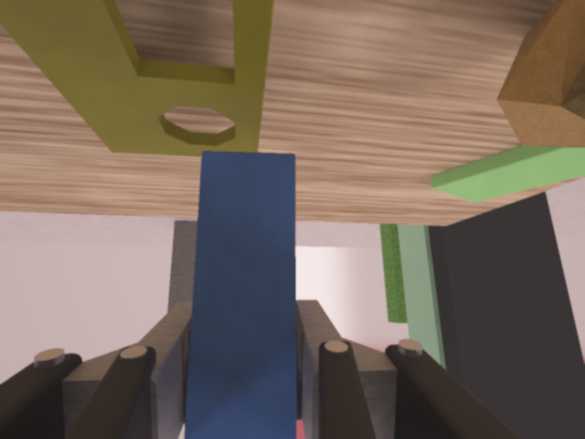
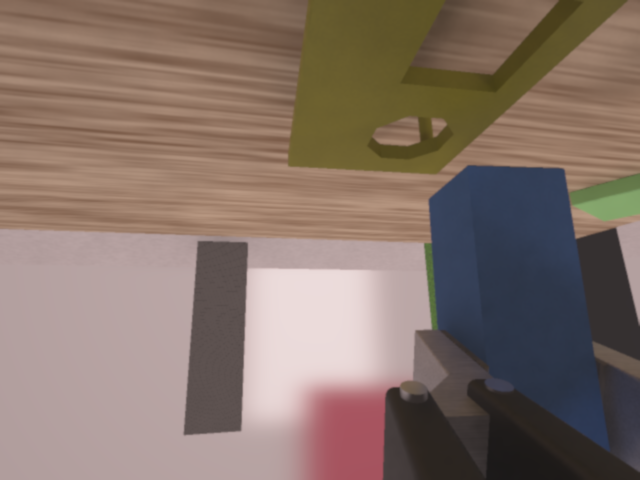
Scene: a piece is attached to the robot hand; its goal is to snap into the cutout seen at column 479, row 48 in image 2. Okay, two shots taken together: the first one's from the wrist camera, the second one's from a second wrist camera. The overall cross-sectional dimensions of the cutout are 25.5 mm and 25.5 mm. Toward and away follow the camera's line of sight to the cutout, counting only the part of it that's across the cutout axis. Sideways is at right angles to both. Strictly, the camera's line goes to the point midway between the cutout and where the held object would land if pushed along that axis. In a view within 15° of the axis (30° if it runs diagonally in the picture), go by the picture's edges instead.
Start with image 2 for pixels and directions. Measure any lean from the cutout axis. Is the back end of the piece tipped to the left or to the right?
left

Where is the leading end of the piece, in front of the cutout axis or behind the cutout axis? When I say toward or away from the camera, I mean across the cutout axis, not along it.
Behind

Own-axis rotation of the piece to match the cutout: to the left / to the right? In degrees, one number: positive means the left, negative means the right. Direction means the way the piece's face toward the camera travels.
-5

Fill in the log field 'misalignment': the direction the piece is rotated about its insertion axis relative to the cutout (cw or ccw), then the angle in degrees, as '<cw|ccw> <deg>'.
ccw 5

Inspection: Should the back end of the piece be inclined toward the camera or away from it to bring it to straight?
The back end should be inclined 2° toward the camera.

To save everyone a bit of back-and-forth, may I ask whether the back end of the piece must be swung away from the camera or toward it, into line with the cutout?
Toward
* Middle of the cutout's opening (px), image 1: (178,44)
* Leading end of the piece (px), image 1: (251,168)
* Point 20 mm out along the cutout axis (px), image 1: (171,120)
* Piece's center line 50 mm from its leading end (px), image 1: (247,338)
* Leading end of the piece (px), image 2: (488,184)
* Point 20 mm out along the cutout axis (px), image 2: (492,131)
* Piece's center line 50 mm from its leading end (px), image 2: (508,369)
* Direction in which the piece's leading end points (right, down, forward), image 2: [0.00, -0.98, 0.21]
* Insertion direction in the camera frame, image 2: [-0.02, -0.97, 0.25]
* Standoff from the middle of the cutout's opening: 18.4 mm
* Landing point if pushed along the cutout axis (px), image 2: (479,126)
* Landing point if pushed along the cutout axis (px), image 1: (252,116)

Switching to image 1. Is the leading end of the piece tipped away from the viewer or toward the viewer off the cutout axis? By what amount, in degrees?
Toward, 2°
